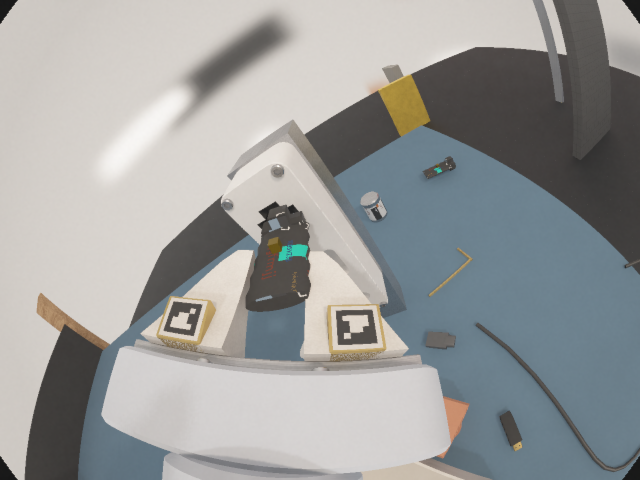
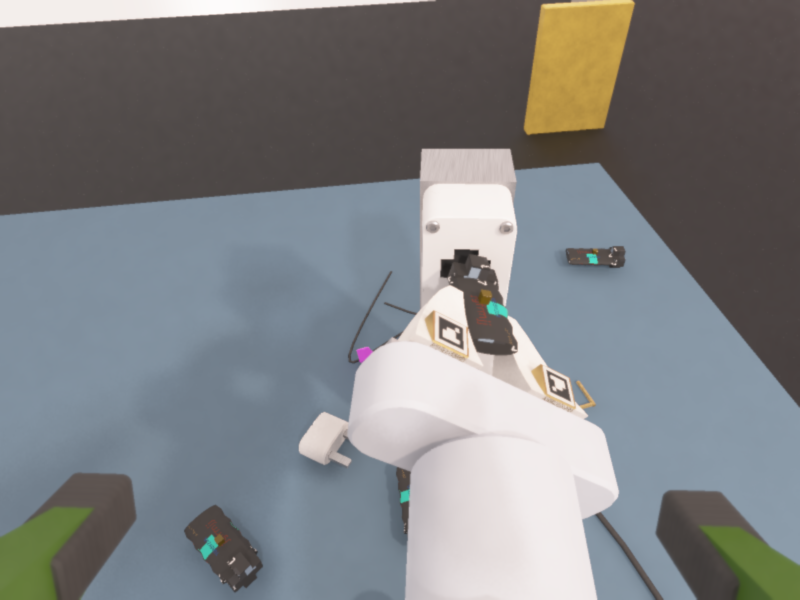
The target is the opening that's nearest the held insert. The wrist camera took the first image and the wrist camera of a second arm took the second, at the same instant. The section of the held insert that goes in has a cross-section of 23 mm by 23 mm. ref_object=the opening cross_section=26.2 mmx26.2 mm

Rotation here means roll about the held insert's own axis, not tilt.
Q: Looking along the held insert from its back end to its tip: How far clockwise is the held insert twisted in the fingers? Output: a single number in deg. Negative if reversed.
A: -19

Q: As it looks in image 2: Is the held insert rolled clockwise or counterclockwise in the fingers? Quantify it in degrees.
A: 19° counterclockwise

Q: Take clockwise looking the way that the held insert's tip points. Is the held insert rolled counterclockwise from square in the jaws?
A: Yes
